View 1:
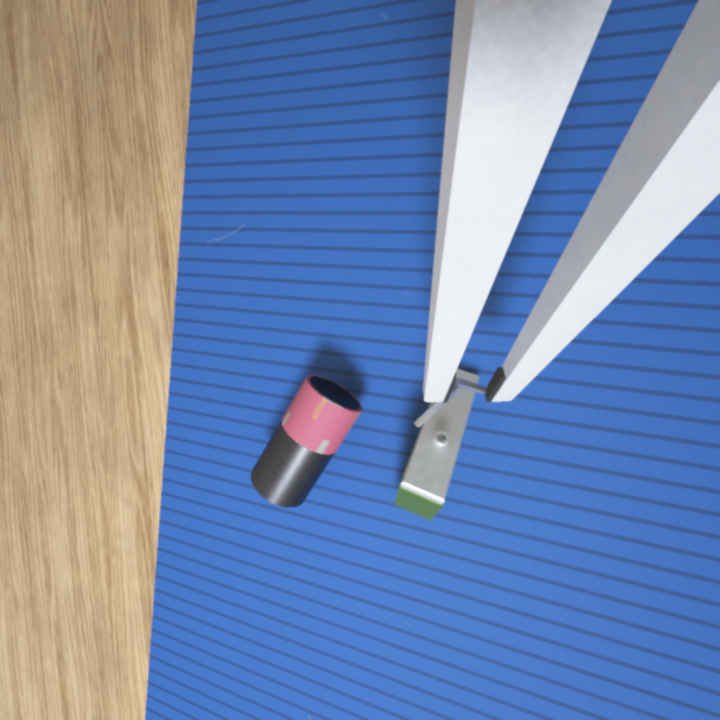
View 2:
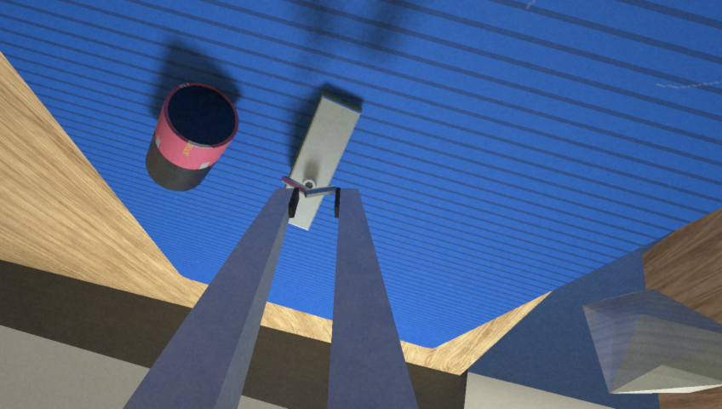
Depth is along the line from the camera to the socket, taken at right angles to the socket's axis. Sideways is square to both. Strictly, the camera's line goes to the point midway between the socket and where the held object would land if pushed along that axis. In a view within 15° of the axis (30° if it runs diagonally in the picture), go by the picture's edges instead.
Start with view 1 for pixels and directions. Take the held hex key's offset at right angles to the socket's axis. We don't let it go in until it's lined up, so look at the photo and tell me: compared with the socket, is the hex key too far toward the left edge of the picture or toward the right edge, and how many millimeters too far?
Toward the left edge, 11.4 mm
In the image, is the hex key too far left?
Yes
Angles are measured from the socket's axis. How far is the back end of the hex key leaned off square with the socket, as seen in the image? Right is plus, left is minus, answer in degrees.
21°
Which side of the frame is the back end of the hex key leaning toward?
Right
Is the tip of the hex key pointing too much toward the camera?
Yes
